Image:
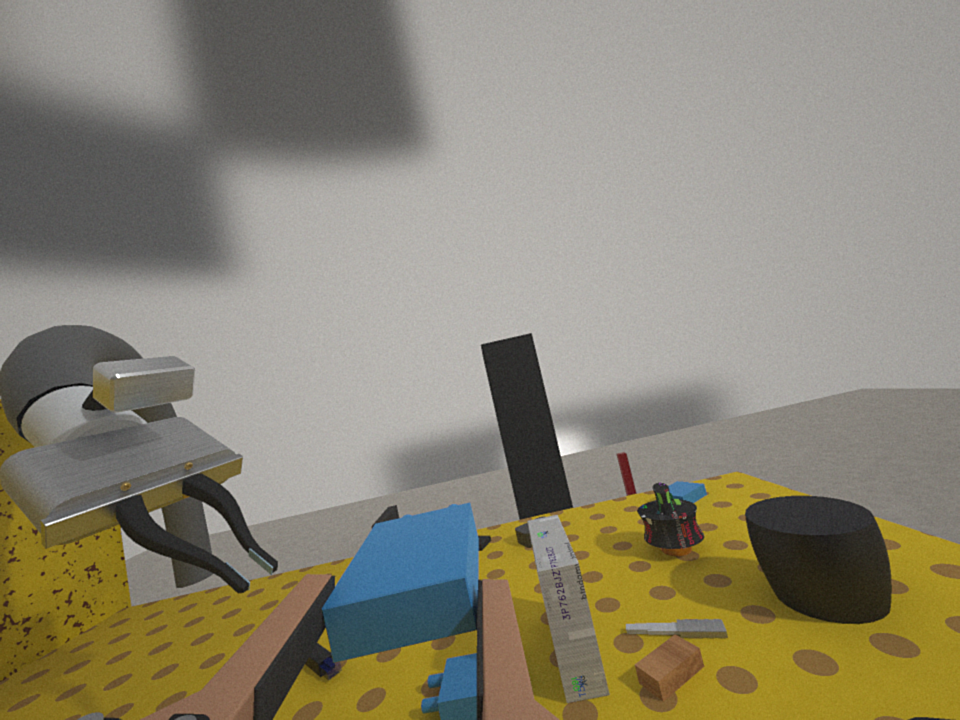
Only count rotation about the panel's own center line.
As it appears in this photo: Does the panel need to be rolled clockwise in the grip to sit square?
Yes

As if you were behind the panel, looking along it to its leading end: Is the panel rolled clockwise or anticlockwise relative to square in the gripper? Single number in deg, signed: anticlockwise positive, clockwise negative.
+14

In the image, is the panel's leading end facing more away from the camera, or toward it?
Away

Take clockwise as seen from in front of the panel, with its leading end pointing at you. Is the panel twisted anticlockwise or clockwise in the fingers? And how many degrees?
Clockwise, 14°

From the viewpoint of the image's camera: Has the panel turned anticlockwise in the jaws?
Yes
